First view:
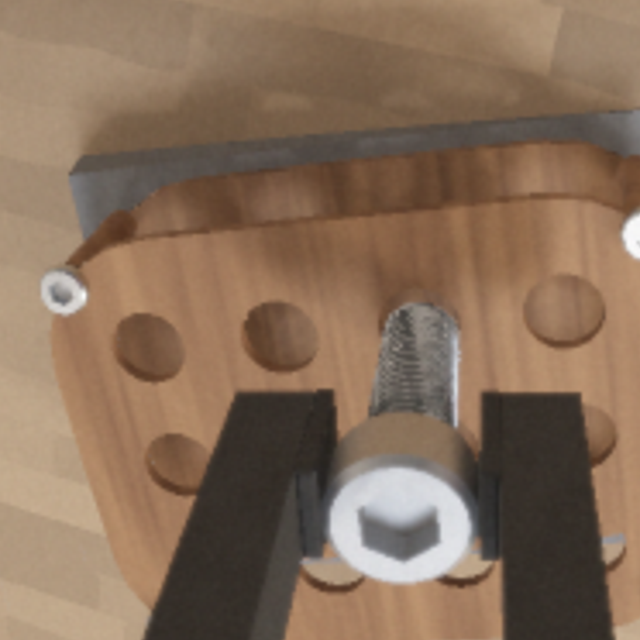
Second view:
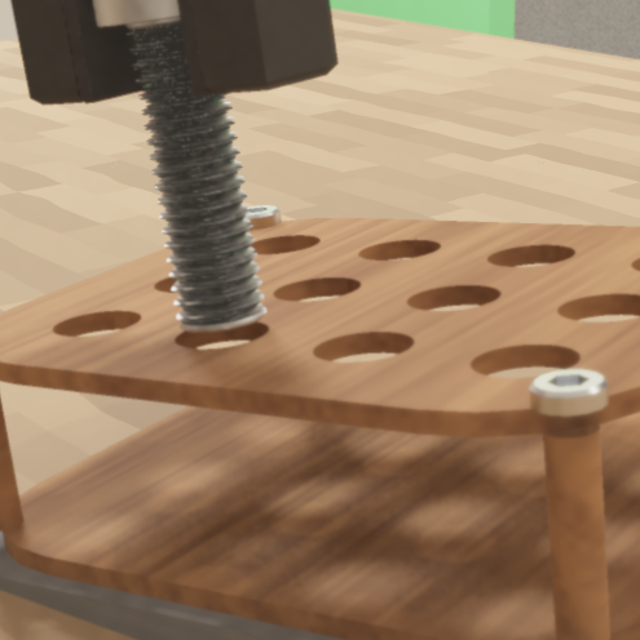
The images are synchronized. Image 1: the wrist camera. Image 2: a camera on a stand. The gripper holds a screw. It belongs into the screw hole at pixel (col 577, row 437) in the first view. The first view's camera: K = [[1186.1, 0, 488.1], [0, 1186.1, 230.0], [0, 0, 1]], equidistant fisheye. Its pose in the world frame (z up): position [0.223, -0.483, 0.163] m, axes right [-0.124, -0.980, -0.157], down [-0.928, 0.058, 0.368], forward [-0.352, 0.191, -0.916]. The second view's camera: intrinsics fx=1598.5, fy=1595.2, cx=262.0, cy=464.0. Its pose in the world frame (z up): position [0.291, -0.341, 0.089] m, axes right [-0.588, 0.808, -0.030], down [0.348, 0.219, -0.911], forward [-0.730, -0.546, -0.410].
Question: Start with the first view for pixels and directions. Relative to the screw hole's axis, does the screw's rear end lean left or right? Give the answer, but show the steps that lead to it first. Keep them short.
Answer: Tip at (421, 335)
30 mm back along its center line: (406, 460)
If it were straight, that would be at (393, 460)
The difference has a component of 13.5 px right
At about 9.49 px/mm, that's 13.5 / 9.49 = 1.4 mm
Its rear end leans asin(1.4 / 30) = 3° that way, so its tip points left
So: right
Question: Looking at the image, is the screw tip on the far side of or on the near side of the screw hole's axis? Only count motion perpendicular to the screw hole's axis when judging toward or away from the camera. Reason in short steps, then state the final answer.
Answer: The first view: tip at (421, 335), screw hole at (577, 437)
The second view: tip at (222, 321), screw hole at (195, 281)
Let g be the gap along the axis, d the offset away from the first view's camera, and s the offset to the right in the first view
s ≈ -21.4 mm
In the first view it looks -13.7 mm out along the axis: 0.52 g + 0.85 d + 0.11 s = -13.7
In the second view it looks -4.8 mm out along the axis: 0.97 g + 0.15 d + 0.18 s = -4.8
Solving: g = 1.2 mm, d = -14.1 mm
So: near side
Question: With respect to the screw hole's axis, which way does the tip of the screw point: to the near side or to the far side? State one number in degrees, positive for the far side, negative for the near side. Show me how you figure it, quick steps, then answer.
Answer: If it were straight, the screw would be seen about 27° from end-on
It's seen about 26° from end-on
Its rear end leans 27 - 26 = 1° to the near side, so its tip points to the far side
So: 1
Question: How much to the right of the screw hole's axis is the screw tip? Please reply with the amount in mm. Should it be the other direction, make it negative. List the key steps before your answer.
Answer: Tip at (421, 335), screw hole at (577, 437)
Gap along the axis ≈ 1.2 mm
Pushed straight in, it lands at (422, 330)
Its miss has a component of 163.6 px left
Scale that way ≈ 7.65 px/mm
Offset = 163.6 / 7.65 = 21.4 mm
So: -21.4
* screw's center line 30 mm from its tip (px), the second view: (176, 45)
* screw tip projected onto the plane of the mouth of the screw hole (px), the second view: (224, 332)
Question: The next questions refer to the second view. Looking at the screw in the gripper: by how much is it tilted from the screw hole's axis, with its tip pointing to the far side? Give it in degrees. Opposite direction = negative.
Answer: -2
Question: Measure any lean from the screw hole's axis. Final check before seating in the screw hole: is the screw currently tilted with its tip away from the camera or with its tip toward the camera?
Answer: It is tilted with its tip 2° toward the camera.
